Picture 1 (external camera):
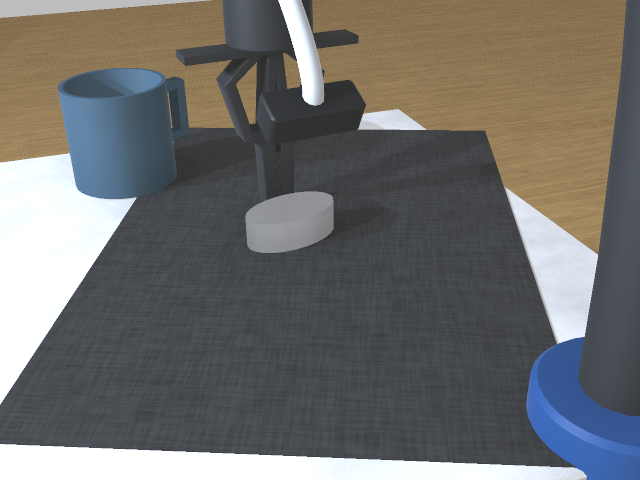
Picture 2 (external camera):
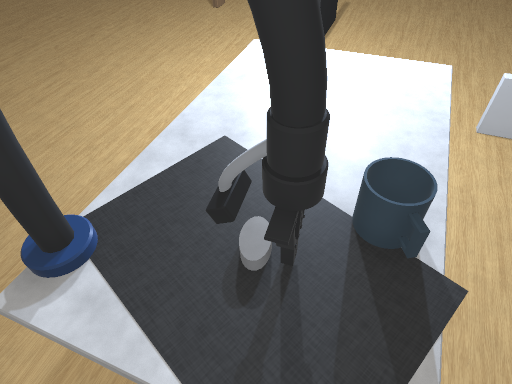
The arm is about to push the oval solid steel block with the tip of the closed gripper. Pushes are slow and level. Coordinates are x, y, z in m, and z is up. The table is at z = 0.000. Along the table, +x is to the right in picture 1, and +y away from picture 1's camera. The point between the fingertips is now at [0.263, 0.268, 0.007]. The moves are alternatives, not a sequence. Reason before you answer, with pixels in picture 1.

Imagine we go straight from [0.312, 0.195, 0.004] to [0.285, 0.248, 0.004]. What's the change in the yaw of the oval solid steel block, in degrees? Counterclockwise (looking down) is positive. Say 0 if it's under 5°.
Center of mass: [290, 221]
Path: [341, 248] to [304, 214]
Looking along the push, its line passes 0.020 m right of the center of mass.
Pushing on the right turns it counterclockwise.
Answer: 54

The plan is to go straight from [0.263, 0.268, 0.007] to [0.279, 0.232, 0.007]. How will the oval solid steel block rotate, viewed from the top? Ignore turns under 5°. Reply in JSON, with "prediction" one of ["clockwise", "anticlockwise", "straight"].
Center of mass: [290, 221]
Path: [277, 199] to [296, 220]
Looking along the push, its line passes 0.007 m left of the center of mass.
Pushing on the left turns it clockwise.
Answer: {"prediction": "clockwise"}

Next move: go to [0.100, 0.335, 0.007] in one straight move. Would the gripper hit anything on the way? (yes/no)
Path of the gripper's tip: [277, 199] to [91, 168]
Height above the table: 0.007 m to 0.007 m
After 0.084 m, a finger hits the mug at [140, 111].
Answer: yes

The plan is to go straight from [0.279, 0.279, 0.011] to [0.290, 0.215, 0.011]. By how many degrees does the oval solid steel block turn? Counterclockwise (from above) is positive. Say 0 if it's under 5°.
Center of mass: [290, 221]
Path: [298, 188] to [311, 225]
Looking along the push, its line passes 0.013 m left of the center of mass.
Pushing on the left turns it clockwise.
Answer: -32

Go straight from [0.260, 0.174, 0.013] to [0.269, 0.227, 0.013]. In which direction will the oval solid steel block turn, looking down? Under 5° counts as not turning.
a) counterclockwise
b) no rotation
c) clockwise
Center of mass: [290, 221]
Path: [265, 252] to [282, 216]
Looking along the push, its line passes 0.006 m left of the center of mass.
Pushing on the left turns it clockwise.
Answer: c

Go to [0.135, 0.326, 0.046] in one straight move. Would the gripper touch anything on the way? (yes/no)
Path of the gripper's tip: [277, 199] to [123, 129]
Height above the table: 0.007 m to 0.046 m
After 0.089 m, a finger hits the mug at [143, 92].
Answer: yes

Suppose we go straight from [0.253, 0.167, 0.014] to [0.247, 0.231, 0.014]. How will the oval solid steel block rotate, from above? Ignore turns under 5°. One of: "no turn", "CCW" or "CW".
Center of mass: [290, 221]
Path: [254, 256] to [253, 213]
Looking along the push, its line passes 0.027 m left of the center of mass.
Pushing on the left turns it clockwise.
Answer: CW

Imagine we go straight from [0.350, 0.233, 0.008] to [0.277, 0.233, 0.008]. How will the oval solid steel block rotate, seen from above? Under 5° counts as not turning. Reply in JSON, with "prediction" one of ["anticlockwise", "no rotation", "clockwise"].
Center of mass: [290, 221]
Path: [392, 217] to [293, 218]
Looking along the push, its line passes 0.010 m right of the center of mass.
Pushing on the right turns it counterclockwise.
Answer: {"prediction": "anticlockwise"}
